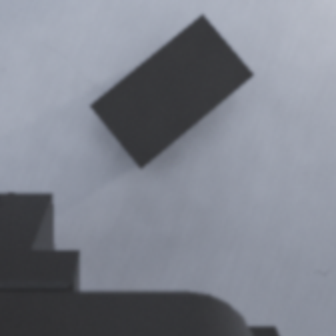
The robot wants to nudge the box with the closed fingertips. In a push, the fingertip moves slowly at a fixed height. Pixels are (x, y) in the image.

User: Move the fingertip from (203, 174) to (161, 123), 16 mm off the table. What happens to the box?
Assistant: It slides, and turns clockwise by about 35° (seen from above).
